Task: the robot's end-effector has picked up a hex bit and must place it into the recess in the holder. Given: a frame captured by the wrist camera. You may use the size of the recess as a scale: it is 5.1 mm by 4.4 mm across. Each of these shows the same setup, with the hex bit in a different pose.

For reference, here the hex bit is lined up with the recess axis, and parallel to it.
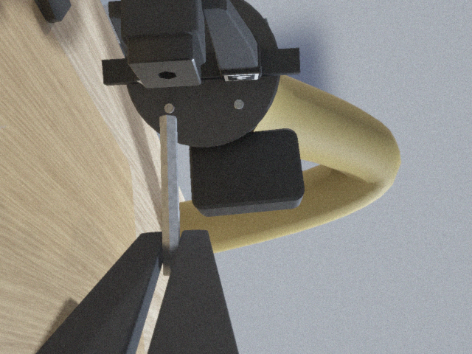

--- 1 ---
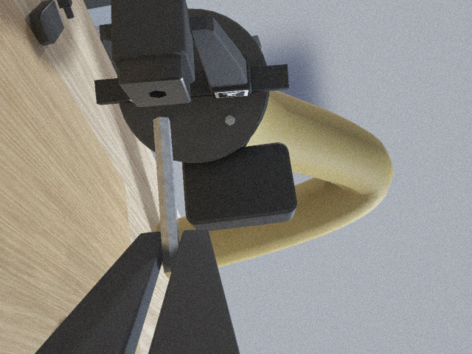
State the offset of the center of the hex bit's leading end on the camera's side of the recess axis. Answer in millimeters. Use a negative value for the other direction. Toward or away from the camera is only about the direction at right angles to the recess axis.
0.8

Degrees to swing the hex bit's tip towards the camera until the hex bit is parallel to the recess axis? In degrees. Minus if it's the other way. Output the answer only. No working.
3
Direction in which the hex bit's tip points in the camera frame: [-0.12, -0.97, 0.23]

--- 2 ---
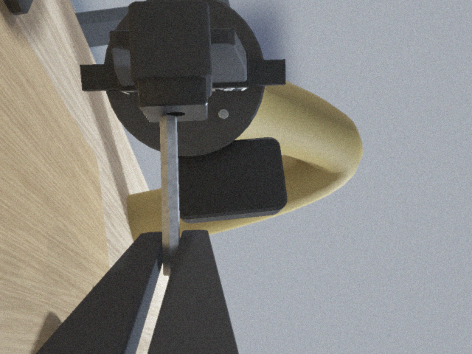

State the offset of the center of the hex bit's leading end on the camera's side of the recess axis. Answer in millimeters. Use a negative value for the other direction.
-1.4

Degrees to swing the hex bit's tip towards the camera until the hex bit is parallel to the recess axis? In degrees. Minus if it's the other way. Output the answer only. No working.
4
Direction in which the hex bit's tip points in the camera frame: [-0.05, -0.99, 0.14]

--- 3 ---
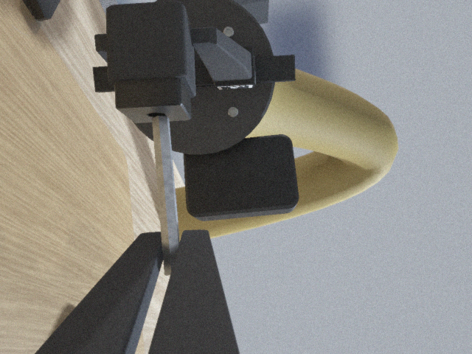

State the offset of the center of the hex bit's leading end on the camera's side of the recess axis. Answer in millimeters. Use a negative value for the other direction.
-0.3

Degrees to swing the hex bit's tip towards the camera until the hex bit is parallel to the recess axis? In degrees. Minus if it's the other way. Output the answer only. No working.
5
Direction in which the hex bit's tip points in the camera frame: [-0.11, -0.98, 0.16]

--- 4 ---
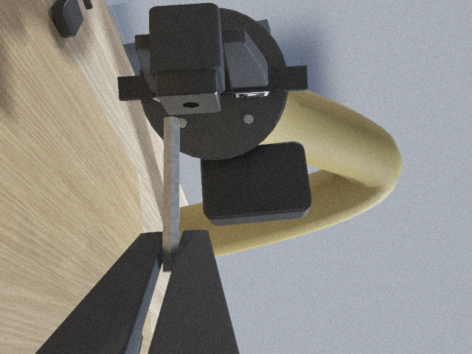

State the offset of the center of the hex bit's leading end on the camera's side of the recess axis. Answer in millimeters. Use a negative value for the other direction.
4.9

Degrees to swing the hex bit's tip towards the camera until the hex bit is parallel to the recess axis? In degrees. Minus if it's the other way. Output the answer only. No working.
6
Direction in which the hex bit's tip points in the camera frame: [-0.04, -0.97, 0.25]

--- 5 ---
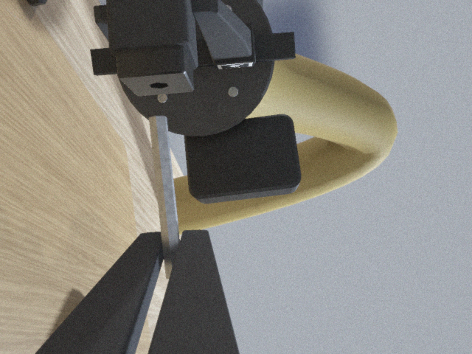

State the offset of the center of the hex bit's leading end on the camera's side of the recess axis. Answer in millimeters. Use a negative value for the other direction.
2.7

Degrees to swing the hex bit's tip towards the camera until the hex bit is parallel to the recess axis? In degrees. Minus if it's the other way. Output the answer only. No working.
-3
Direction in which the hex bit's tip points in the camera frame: [-0.11, -0.99, 0.00]

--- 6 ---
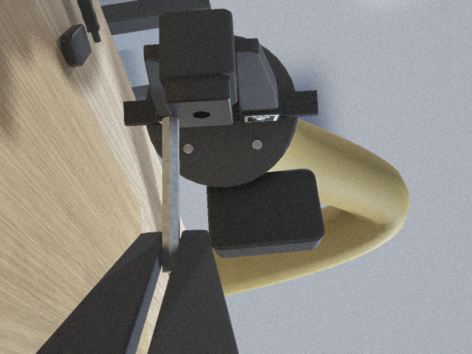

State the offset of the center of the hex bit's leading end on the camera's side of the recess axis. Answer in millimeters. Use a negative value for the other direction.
-1.7

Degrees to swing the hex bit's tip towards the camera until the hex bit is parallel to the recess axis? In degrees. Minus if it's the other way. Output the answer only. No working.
0
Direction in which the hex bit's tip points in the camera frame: [-0.05, -0.97, 0.25]

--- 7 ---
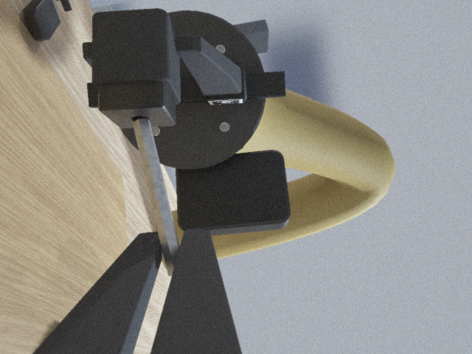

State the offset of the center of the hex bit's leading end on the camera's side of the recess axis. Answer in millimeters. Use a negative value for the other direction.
1.4

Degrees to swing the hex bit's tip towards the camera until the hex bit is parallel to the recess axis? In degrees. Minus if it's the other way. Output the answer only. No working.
3
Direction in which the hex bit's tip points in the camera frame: [-0.26, -0.96, 0.14]
